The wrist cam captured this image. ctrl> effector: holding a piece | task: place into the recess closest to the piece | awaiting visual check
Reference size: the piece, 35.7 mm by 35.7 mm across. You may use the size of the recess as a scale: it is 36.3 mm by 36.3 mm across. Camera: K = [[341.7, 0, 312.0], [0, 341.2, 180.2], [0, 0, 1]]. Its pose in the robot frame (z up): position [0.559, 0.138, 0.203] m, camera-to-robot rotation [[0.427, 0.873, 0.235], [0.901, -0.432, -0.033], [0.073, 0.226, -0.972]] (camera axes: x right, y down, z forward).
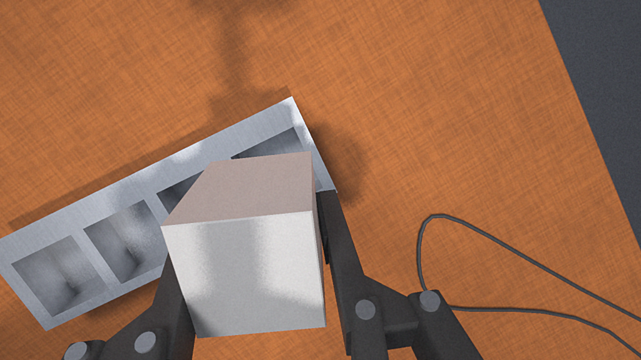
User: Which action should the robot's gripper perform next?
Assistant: Tilt the piece's tail end 4° to the right and 10° toward the top of the picture, pivoting on its leading end. Roll it 19° anticlockwise, as seen from its tail end. Shift the piece 1.8 mm to the right and 0.6 mm toward the bottom of the picture. Then slide it straight in.
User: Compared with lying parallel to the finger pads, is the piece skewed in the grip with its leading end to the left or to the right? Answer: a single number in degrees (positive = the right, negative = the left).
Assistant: 5
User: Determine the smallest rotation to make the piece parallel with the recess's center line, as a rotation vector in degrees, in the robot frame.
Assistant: [-8, -7, 0]
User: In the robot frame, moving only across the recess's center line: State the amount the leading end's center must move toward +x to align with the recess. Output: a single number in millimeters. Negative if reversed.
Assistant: 1.3
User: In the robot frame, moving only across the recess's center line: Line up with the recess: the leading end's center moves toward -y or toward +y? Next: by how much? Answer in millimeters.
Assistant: 1.4 mm +y
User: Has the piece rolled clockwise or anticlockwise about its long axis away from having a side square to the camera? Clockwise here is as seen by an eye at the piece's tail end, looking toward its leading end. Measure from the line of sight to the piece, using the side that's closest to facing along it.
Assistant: anticlockwise
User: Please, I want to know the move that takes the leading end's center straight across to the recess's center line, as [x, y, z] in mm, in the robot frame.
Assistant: [1.3, 1.4, 0.0]
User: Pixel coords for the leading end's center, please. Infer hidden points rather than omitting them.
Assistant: (269, 200)
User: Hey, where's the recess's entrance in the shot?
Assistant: (277, 172)
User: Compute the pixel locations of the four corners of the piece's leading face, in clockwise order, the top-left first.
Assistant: (211, 161), (311, 150), (321, 236), (231, 245)
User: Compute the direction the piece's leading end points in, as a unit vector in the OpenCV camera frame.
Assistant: [-0.01, -0.39, 0.92]
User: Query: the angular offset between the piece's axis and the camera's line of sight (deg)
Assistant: 27
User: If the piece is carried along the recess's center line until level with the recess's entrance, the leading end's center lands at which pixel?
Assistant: (274, 171)
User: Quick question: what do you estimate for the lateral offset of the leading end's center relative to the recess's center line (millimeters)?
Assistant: 1.9
